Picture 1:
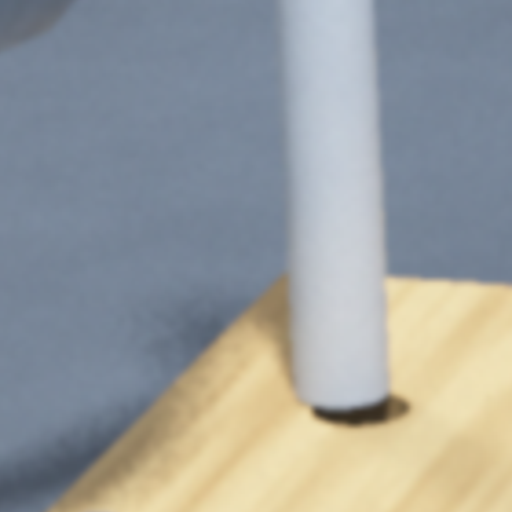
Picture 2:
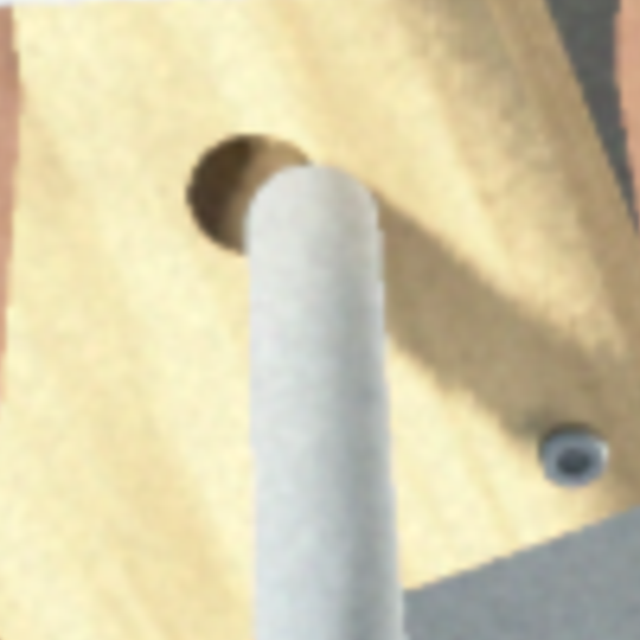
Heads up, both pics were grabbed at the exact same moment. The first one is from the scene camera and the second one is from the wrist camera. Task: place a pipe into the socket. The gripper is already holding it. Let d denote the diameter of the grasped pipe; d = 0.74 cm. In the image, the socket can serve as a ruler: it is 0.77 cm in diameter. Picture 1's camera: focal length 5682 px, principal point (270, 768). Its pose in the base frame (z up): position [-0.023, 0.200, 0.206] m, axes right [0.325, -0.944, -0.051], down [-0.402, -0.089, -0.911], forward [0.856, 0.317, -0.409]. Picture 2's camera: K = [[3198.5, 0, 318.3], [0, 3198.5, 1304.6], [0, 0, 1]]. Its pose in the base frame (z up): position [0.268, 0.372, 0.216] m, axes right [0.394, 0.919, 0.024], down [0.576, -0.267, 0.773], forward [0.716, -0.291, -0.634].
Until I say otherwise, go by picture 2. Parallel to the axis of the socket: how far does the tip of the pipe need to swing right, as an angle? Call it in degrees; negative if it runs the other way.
0

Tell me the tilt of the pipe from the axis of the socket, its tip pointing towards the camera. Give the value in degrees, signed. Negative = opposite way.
0

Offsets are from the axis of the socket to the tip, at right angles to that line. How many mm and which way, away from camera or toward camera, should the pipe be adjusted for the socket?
1.7 mm toward the camera.

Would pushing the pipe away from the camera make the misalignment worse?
Yes

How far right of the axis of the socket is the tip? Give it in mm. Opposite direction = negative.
3.2

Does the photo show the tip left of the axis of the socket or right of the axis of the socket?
Right
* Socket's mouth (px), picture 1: (360, 409)
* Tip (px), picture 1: (342, 390)
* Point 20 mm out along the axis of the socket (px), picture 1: (348, 157)
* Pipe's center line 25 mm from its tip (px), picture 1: (327, 76)
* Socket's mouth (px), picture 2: (255, 195)
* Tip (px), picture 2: (312, 224)
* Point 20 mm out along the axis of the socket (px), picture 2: (259, 407)
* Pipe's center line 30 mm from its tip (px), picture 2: (326, 555)
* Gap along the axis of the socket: 0.3 mm
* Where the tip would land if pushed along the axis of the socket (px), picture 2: (312, 220)
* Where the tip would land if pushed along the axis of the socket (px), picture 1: (342, 394)
